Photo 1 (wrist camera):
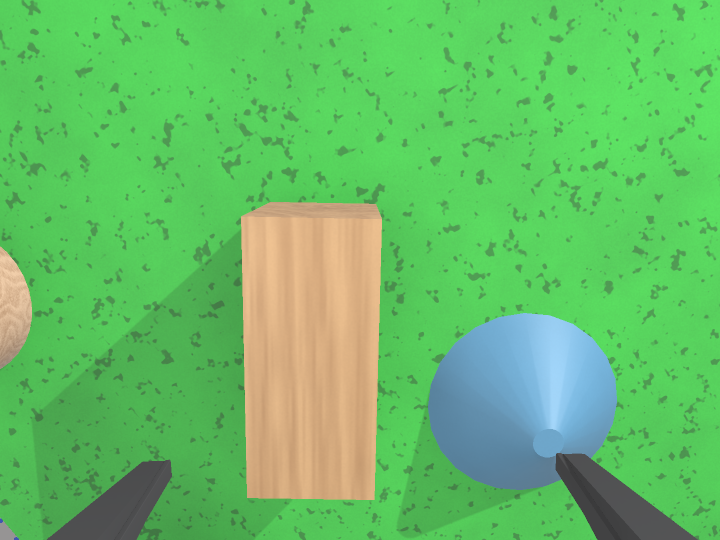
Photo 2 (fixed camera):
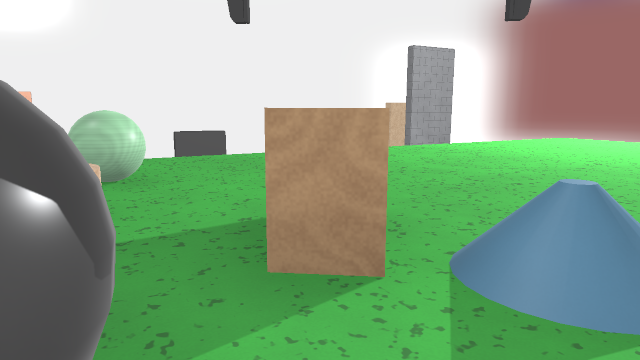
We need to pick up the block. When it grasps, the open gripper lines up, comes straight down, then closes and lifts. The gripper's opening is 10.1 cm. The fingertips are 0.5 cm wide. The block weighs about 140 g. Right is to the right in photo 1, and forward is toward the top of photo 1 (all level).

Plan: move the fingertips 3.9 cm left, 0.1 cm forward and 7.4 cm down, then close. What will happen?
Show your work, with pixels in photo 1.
Open fingertips: (133, 365) and (391, 360)
Their height above the table: 1.9 cm
Way in: clear.
The fingers overlap it by 4.0 cm from their tips.
Width at the pads: 4.3 cm
Once gripped, the pads press on it about 10° from head-on.
Weight: about 140 g
Center of mass: (317, 336), 1.4 cm horizontally from the middle of where it's gripped
The pads can hold that.
Answer: It's held firmly, and lifts cleanly.
